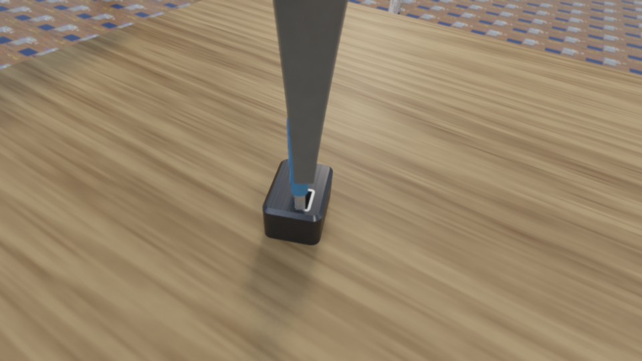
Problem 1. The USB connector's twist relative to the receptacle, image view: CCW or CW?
CCW
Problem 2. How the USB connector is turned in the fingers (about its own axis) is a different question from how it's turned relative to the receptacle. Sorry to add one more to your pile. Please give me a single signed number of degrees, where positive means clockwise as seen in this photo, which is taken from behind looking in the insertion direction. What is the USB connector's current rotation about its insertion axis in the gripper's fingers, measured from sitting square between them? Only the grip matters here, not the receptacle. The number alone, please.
-6
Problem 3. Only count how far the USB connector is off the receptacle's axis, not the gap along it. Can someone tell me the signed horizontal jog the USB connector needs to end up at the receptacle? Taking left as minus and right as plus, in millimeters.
+2.9 mm
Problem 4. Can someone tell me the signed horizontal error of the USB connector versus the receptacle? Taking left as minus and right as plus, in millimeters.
-2.9 mm
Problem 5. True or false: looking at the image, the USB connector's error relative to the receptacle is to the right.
False
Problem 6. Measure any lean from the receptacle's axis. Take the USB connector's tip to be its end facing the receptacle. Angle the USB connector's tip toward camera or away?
toward
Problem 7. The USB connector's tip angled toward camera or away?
away
